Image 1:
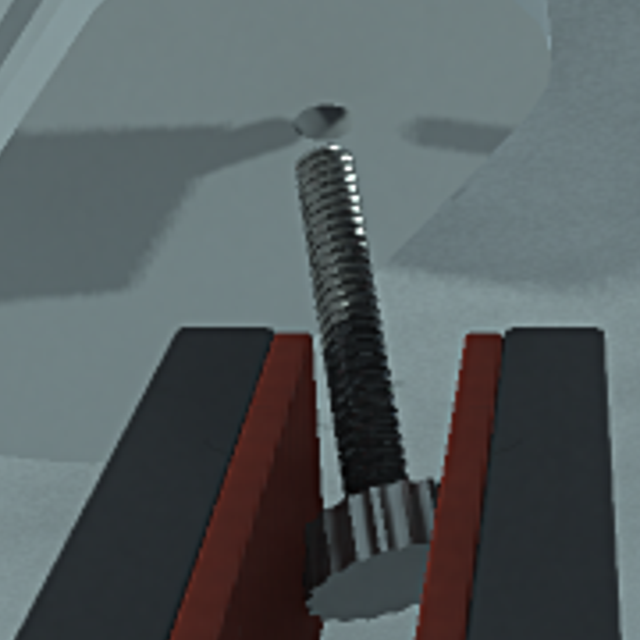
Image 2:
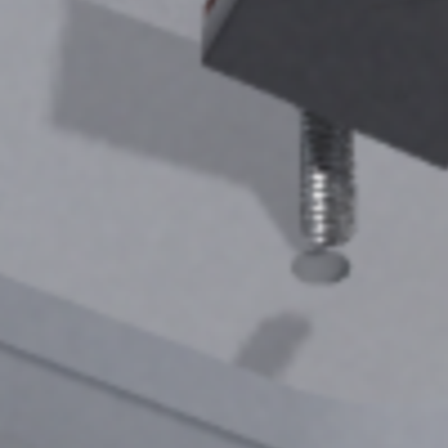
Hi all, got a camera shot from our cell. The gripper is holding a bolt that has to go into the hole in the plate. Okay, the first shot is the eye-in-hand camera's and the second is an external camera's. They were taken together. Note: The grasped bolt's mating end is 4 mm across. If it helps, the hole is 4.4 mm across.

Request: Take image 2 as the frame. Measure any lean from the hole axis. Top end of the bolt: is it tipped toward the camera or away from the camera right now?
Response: toward
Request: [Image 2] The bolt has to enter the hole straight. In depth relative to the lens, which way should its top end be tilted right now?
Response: Away from the lens
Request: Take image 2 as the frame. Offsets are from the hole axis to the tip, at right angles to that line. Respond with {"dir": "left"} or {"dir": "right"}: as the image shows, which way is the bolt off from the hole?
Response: {"dir": "right"}
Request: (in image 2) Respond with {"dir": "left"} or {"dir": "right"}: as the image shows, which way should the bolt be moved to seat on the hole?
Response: {"dir": "left"}
